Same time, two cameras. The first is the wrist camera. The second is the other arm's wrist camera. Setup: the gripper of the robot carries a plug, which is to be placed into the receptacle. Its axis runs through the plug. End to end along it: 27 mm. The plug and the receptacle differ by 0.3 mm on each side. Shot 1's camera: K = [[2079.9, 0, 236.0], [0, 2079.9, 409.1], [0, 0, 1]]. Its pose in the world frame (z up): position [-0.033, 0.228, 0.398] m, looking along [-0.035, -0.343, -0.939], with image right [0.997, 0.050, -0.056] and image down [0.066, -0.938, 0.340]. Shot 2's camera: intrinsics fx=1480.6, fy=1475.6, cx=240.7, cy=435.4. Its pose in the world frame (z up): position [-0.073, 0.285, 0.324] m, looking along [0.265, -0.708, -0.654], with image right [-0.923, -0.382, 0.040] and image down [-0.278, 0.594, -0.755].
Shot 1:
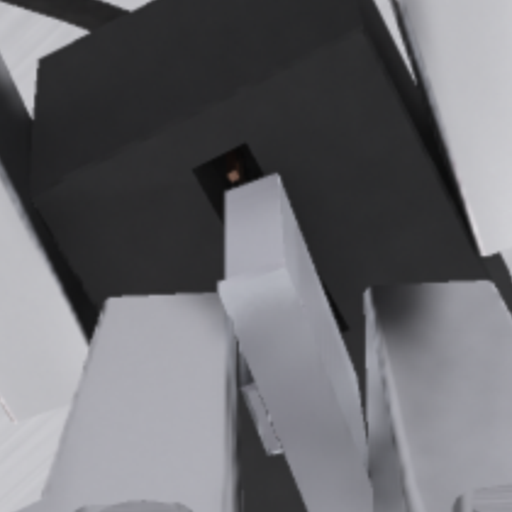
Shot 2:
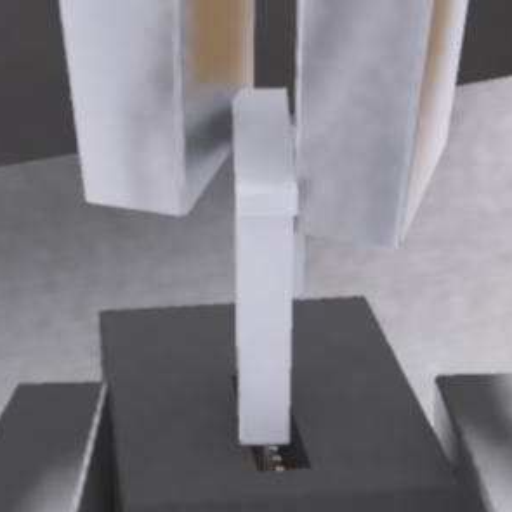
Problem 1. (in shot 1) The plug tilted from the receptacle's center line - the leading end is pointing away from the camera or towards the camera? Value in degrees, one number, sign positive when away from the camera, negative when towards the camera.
8
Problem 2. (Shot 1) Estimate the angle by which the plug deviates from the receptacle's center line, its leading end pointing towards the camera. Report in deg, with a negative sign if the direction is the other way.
-8
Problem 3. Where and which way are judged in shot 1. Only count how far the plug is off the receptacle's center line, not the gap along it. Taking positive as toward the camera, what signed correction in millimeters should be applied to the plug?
+2.1 mm
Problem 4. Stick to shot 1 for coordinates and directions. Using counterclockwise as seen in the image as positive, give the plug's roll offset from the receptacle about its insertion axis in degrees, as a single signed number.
-6
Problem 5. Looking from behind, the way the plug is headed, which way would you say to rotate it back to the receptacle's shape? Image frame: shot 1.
Counterclockwise.
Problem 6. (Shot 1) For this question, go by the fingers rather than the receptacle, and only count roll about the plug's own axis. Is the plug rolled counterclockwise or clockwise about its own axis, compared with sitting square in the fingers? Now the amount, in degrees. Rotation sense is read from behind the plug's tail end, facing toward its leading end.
counterclockwise, 18 deg
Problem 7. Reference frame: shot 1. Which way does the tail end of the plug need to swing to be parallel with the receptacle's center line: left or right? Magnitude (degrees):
right, 1 deg
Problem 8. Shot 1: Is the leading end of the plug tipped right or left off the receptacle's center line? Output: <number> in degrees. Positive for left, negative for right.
-1
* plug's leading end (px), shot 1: (292, 284)
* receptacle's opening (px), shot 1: (272, 251)
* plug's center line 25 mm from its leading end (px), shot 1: (302, 398)
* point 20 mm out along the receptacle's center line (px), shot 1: (289, 367)
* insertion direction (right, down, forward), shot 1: [-0.05, -0.50, 0.87]
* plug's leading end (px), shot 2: (260, 386)
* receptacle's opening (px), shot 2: (268, 419)
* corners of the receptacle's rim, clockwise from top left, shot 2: (230, 375), (278, 372), (311, 468), (257, 472)
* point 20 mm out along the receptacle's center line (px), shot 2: (270, 227)
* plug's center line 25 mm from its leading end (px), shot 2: (262, 155)
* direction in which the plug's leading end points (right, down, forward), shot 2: [0.00, 0.79, 0.61]
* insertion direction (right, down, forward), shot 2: [0.00, 0.87, 0.49]
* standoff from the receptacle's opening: 2.4 mm
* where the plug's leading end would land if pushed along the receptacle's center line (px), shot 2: (260, 408)
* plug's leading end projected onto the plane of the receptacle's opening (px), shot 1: (290, 272)
